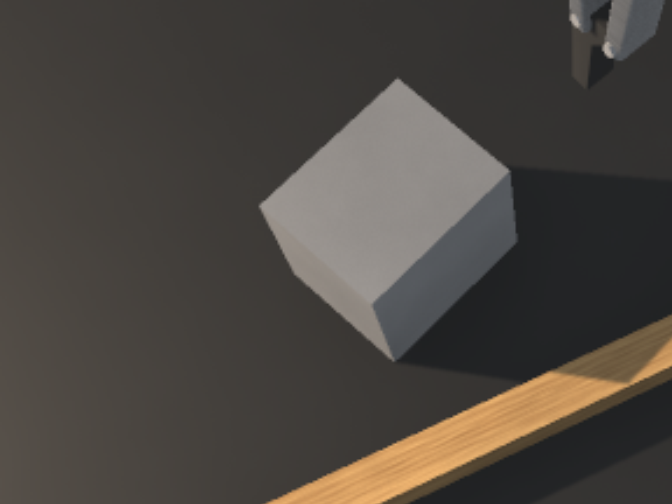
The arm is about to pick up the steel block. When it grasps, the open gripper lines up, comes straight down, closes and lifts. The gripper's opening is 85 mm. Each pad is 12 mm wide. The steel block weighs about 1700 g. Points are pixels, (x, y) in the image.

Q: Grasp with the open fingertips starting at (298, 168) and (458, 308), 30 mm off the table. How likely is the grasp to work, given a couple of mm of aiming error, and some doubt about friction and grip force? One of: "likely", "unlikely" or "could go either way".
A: could go either way
